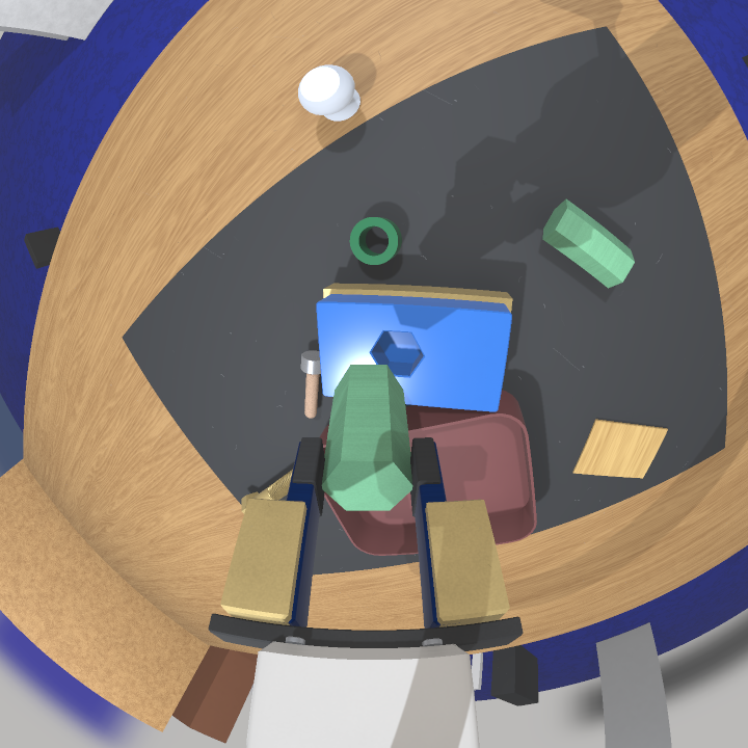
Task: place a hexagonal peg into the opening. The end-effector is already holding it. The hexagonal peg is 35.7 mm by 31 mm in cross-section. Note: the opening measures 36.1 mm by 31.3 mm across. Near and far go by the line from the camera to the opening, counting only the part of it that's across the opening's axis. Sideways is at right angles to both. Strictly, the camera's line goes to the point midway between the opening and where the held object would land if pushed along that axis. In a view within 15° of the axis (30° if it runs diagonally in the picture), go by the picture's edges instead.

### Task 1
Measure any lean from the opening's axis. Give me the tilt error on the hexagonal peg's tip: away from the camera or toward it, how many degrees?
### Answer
Toward the camera, 3.2°
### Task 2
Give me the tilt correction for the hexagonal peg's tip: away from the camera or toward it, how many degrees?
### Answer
Away from the camera, 3.2°
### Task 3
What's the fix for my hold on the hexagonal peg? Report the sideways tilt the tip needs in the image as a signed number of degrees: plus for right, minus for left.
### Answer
14.4°
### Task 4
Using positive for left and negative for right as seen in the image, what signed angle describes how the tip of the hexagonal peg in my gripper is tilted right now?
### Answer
14.4°
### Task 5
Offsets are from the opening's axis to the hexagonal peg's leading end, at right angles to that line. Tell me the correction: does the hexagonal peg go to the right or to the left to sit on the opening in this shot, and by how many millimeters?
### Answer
To the right, 6 millimeters
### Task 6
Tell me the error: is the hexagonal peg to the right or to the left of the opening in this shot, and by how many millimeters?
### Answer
To the left, 6 millimeters
